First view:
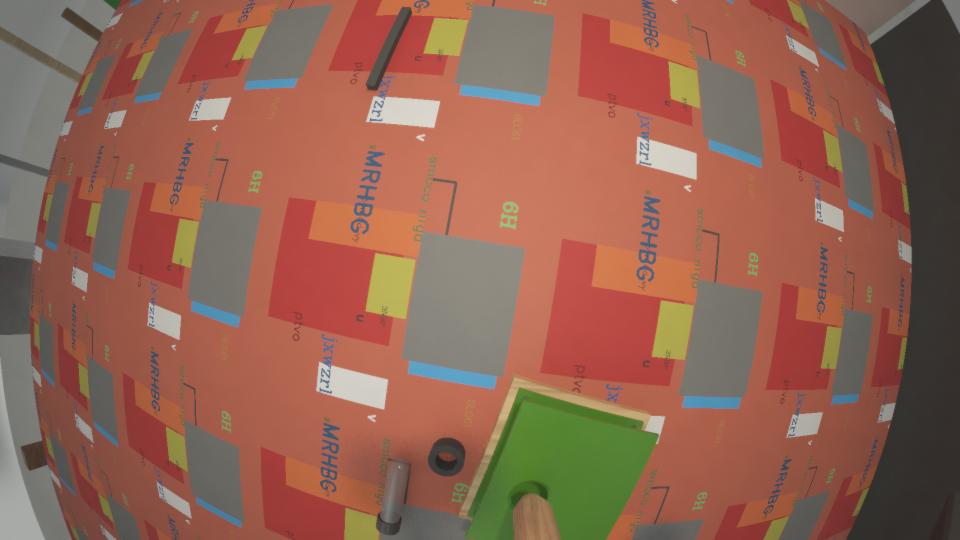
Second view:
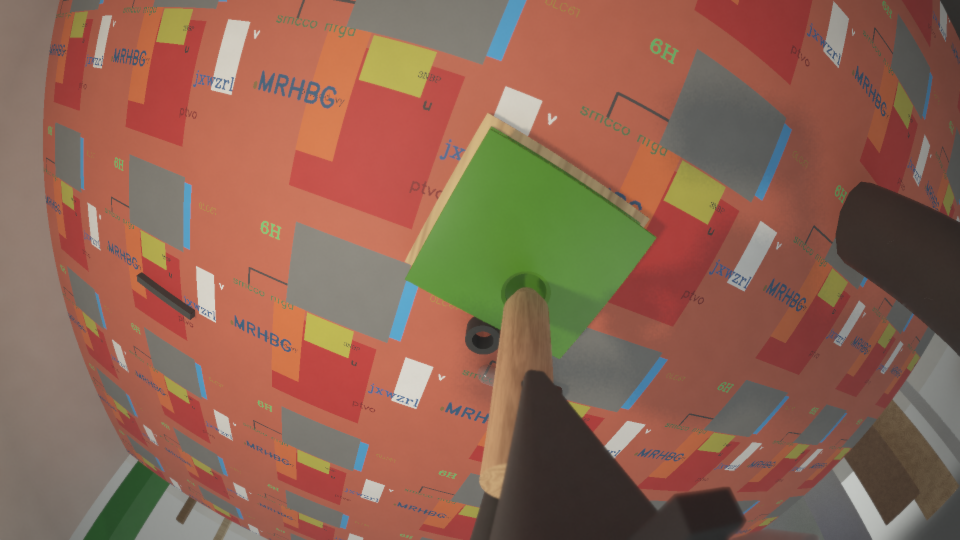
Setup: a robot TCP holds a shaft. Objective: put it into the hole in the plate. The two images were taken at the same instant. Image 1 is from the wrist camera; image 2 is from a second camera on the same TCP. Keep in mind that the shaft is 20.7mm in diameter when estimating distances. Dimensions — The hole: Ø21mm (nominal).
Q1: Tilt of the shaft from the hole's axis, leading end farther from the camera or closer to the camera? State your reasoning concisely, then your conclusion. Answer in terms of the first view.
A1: If it were straight, the shaft would be seen about 34° from end-on
It's seen about 30° from end-on
Its rear end leans 34 - 30 = 4° closer to the camera, so its leading end points farther from the camera
=> farther
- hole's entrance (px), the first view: (529,498)
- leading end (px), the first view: (530,502)
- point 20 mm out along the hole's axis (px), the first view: (533,518)
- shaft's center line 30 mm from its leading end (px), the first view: (535,530)
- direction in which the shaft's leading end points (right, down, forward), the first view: [0.05, 0.14, 0.99]
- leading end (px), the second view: (526,298)
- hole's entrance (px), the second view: (525,294)
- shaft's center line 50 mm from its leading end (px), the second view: (524,364)
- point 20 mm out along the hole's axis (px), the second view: (528,315)
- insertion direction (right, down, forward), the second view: [0.06, -0.40, 0.92]
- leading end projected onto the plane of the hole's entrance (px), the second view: (525,294)
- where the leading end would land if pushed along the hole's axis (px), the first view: (529,498)
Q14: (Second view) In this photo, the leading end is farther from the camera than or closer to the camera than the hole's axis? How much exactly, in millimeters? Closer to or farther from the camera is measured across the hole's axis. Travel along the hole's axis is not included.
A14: 0.0 mm
